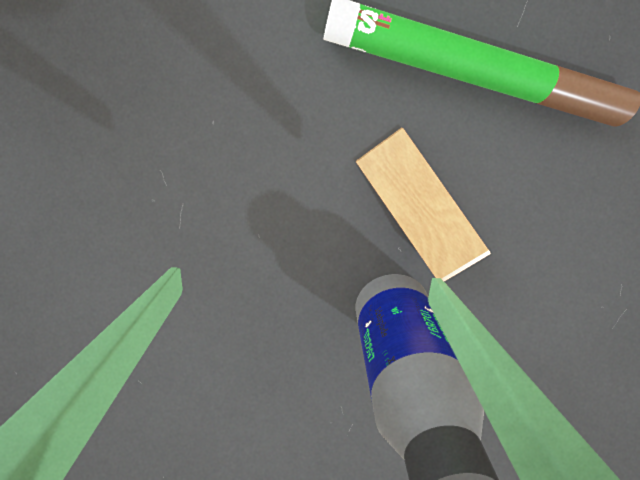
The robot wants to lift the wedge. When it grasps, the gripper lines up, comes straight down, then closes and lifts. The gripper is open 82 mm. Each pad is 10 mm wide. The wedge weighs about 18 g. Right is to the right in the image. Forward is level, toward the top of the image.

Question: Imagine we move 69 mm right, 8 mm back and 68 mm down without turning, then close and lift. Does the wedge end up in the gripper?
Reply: Yes.

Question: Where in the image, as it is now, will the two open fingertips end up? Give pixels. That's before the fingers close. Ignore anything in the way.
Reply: [364, 226] and [522, 233]

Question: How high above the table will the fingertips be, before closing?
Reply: 10 mm

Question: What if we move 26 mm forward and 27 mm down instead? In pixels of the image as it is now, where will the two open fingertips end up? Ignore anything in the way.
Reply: [195, 180] and [417, 190]

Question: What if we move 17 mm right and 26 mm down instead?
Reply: [247, 245] and [453, 254]
